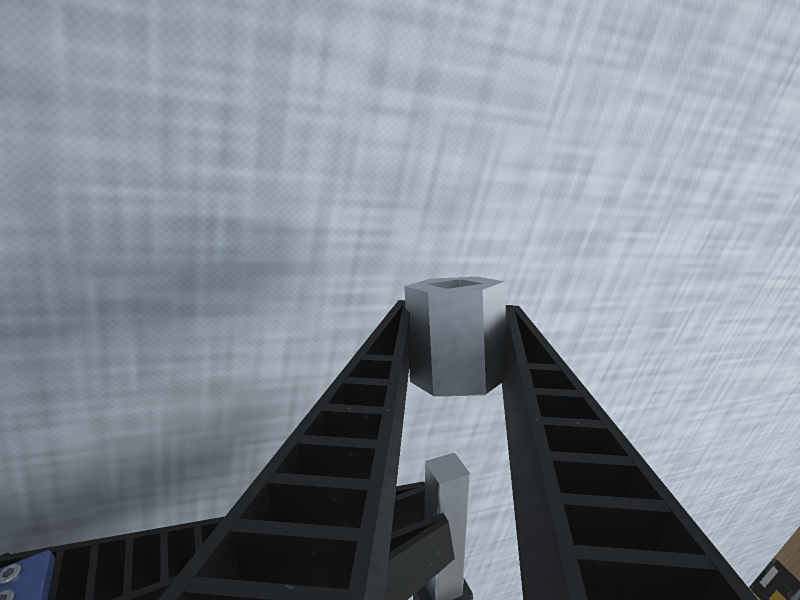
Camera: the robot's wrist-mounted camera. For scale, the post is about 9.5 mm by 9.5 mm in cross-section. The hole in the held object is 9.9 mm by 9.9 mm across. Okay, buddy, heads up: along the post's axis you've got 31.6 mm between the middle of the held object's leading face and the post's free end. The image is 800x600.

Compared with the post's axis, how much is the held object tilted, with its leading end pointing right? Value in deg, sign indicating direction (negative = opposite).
+5
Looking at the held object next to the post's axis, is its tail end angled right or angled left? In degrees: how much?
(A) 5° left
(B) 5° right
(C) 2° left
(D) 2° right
A
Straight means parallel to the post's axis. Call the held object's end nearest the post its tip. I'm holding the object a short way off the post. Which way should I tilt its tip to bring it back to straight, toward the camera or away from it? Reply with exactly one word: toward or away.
away
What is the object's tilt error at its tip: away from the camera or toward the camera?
The tip is off by 14° toward the camera.
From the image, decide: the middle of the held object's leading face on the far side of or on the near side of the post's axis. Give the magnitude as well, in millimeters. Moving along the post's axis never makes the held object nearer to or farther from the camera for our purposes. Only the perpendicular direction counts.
4.9 mm to the near side
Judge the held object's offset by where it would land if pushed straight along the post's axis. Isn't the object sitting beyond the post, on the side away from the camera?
No
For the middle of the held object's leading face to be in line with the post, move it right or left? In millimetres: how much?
1.9 mm left
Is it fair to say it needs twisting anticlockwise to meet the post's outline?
No
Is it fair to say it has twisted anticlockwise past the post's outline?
Yes
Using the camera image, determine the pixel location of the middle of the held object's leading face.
(458, 381)
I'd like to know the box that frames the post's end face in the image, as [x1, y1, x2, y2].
[424, 452, 470, 484]
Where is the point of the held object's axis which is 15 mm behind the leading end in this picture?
(455, 321)
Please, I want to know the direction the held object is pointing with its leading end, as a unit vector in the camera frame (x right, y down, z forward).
[0.06, 0.98, 0.18]
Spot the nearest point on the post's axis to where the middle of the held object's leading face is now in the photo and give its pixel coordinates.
(450, 370)
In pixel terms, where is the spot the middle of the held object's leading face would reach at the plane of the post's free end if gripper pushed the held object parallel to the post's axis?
(453, 481)
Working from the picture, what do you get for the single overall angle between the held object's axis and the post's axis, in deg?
15
